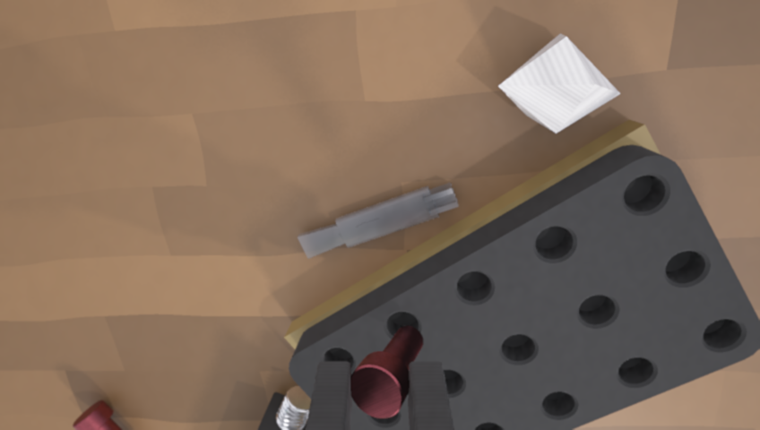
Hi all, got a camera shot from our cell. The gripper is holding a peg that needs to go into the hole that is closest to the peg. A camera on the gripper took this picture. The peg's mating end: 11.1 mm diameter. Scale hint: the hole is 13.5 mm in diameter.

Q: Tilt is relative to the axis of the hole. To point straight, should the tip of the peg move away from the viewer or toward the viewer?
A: toward
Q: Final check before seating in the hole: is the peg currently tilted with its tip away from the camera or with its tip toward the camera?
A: It is tilted with its tip 8° away from the camera.
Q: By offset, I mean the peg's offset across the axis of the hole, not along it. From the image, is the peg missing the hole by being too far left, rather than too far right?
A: No
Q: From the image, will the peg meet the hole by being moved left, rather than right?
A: Yes
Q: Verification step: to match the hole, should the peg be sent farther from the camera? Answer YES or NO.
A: YES
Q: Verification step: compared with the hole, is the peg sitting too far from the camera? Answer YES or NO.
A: NO
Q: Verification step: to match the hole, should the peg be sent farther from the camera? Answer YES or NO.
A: YES
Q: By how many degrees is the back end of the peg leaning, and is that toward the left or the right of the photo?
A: 16°, toward the left.
